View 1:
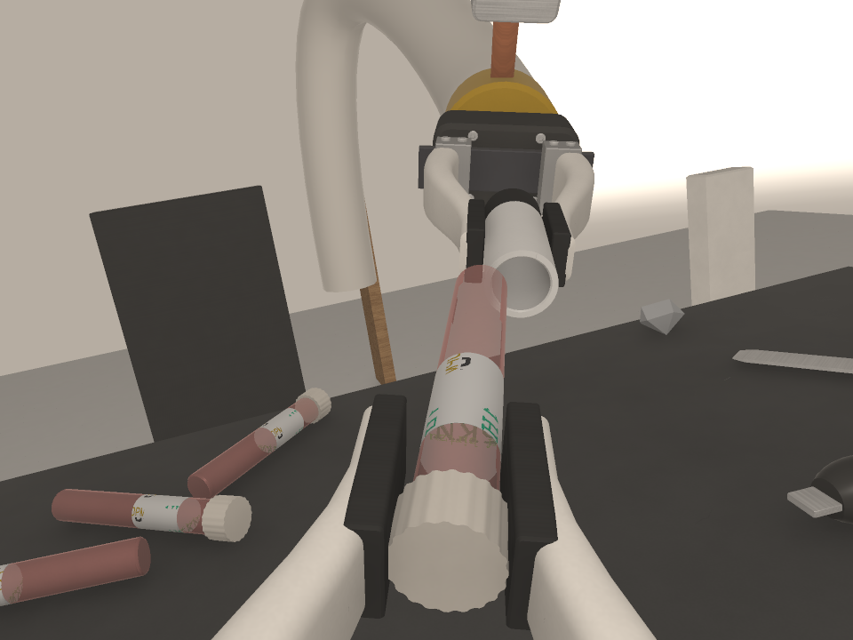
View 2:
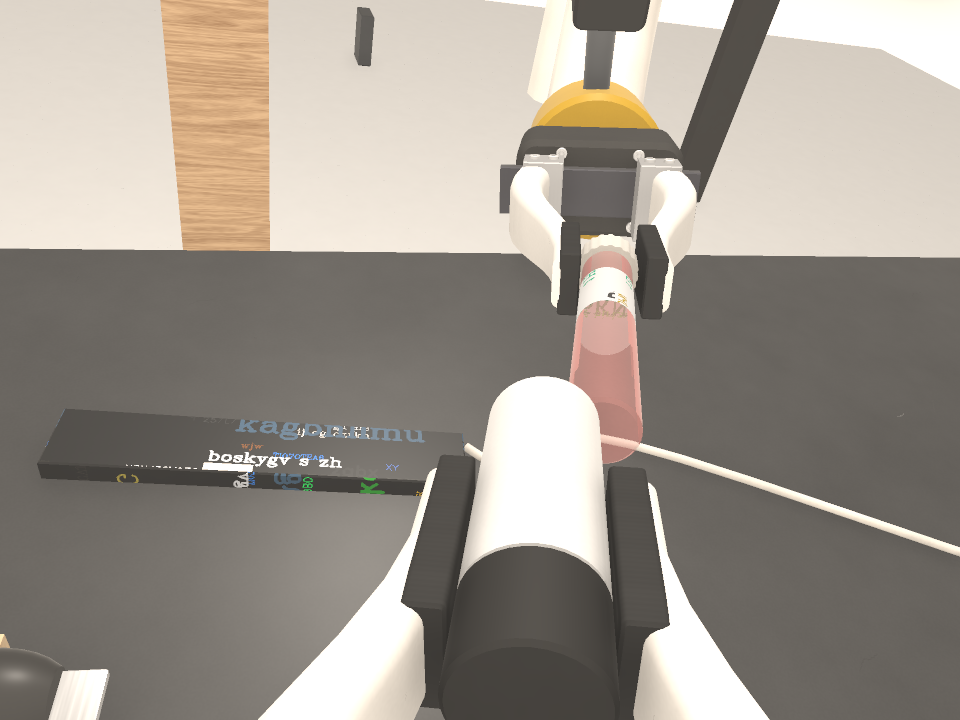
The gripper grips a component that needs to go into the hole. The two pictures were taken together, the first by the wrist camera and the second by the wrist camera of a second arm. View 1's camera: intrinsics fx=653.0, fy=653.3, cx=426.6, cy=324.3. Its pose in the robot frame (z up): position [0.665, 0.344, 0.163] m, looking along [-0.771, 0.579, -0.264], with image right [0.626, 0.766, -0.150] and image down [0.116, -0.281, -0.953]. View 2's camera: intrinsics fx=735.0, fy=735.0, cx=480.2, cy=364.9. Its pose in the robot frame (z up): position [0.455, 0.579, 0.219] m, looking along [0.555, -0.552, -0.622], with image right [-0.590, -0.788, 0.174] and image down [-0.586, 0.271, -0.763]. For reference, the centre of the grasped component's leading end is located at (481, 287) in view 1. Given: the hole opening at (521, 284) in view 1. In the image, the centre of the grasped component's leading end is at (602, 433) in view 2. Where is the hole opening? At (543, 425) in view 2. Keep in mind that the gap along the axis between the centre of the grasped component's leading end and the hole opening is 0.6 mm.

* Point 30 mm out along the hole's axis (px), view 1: (527, 330)
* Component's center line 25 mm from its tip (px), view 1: (476, 324)
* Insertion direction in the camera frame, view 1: [0.07, -0.46, 0.88]
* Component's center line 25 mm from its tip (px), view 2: (604, 378)
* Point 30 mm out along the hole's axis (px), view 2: (547, 361)
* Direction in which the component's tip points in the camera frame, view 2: [-0.16, 0.44, -0.88]
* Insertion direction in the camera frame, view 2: [-0.11, 0.45, -0.89]
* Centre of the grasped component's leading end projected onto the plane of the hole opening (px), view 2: (603, 434)
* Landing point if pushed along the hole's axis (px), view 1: (481, 287)
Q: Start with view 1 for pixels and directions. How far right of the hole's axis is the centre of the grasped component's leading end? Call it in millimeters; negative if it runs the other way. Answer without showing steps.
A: -12.4
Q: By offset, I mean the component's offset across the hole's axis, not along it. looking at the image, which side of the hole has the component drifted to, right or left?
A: left
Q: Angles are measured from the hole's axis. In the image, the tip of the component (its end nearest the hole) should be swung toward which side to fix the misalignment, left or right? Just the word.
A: left
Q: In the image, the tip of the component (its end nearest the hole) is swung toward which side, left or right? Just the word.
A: right
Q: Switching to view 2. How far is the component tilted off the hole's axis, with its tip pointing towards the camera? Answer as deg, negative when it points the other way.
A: 0
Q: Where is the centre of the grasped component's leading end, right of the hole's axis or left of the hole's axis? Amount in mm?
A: 12.2 mm right
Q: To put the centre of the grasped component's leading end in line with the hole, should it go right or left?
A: Left
